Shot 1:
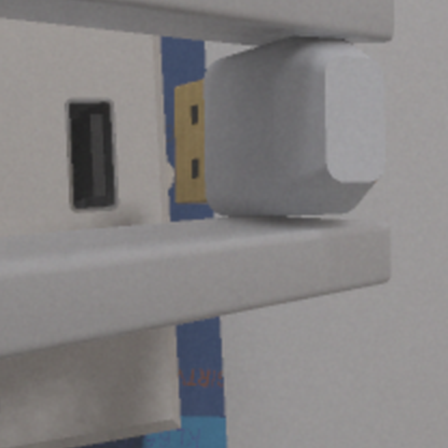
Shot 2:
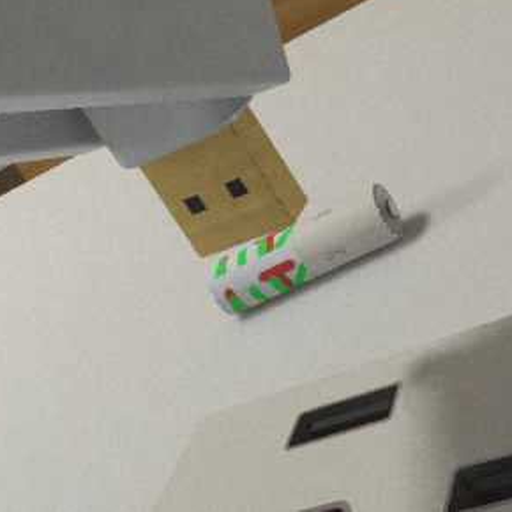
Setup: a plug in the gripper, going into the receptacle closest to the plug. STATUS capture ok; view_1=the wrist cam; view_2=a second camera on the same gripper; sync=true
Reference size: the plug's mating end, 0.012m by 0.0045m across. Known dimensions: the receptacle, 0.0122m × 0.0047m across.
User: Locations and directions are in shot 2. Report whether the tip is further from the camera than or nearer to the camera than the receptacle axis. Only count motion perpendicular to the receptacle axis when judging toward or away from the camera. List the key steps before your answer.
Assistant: Shot 2: tip at [254, 230], receptacle at [342, 416]
Shot 1: tip at [195, 145], receptacle at [92, 154]
Let g be the gap along the axis, d the offset away from shot 2's camera, and s the offset to the right in shot 2
s ≈ 3.3 mm
In shot 2 it looks 19.1 mm out along the axis: 0.87 g + 0.49 d - 0.01 s = 19.1
In shot 1 it looks 9.9 mm out along the axis: 0.29 g + 0.88 d + 0.39 s = 9.9
Solving: g = 20.2 mm, d = 3.1 mm
Answer: further

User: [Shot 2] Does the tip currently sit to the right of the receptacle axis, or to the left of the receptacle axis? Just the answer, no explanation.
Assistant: right

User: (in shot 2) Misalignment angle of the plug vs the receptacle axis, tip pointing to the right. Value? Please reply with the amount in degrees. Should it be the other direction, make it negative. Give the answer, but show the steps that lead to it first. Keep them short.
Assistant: Tip at [254, 230]
10 mm back along its center line: [201, 148]
If it were straight, that would be at [199, 149]
The difference has a component of 2.2 px to the right
At about 10.4 px/mm, that's 2.2 / 10.4 = 0.2 mm
Its back end leans asin(0.2 / 10) = 1° that way, so its tip points to the left
Answer: -1

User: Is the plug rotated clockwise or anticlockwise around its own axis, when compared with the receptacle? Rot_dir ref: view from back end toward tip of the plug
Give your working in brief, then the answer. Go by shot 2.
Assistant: Across its tip, its midline runs from [209, 247] to [303, 212]
Matched to the receptacle, that would run from [208, 248] to [303, 211]
So it's rolled about 2° clockwise
Answer: clockwise
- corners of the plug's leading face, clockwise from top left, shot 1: [173, 86], [215, 88], [216, 202], [174, 204]
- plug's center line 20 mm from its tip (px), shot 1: [279, 131]
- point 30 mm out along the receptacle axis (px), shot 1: [186, 130]
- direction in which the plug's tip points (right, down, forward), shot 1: [-0.58, 0.08, 0.81]
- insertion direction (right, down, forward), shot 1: [-0.58, 0.10, 0.81]
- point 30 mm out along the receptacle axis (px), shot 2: [175, 177]
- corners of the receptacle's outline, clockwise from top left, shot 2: [301, 414], [399, 384], [388, 418], [287, 448]
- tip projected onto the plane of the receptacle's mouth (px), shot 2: [360, 382]
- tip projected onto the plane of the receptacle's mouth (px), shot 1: [132, 159]
